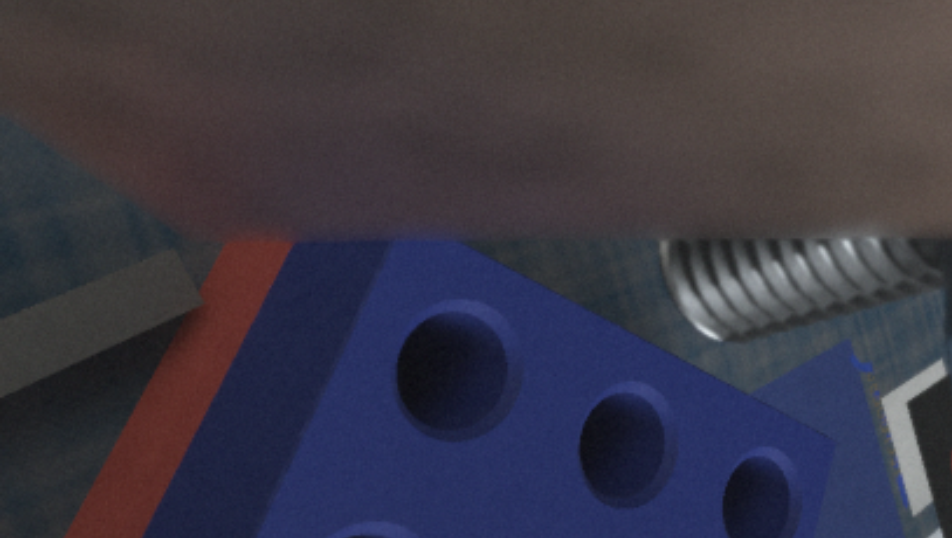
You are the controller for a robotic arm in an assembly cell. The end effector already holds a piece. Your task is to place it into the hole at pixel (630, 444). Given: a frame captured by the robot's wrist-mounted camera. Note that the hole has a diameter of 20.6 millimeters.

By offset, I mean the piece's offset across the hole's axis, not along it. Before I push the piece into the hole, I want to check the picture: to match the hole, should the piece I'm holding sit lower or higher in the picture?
lower

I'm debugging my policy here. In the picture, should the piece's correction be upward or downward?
Downward

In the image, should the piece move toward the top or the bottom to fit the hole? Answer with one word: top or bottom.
bottom

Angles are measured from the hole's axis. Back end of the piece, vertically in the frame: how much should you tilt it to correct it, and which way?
7°, down

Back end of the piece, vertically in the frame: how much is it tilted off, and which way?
7°, up

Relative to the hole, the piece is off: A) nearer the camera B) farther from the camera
A

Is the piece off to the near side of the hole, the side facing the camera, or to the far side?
near

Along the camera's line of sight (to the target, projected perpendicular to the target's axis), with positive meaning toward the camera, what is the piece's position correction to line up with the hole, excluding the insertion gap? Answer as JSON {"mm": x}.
{"mm": -56.5}
